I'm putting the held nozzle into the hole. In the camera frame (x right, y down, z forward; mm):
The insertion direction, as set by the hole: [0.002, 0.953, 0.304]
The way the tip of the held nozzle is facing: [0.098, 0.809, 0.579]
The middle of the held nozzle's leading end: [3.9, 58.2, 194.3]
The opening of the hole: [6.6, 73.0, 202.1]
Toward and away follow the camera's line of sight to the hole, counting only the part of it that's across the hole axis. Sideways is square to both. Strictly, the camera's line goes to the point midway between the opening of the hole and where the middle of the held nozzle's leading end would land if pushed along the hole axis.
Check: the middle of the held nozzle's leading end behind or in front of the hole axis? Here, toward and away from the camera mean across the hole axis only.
in front
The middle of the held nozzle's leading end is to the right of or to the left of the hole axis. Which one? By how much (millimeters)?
2.5 mm left
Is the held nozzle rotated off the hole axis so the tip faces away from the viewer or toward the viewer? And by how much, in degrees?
18° away
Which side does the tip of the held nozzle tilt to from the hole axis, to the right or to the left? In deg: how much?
5° right
